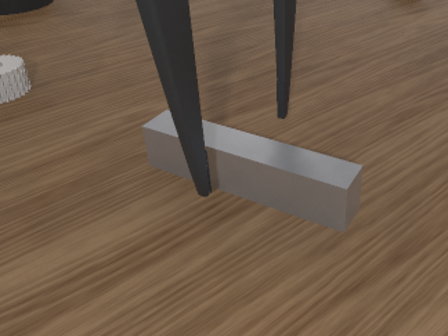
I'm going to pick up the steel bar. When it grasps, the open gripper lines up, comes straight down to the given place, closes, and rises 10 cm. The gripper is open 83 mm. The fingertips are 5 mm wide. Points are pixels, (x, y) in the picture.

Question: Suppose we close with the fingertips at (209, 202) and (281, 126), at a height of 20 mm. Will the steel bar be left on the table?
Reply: No.
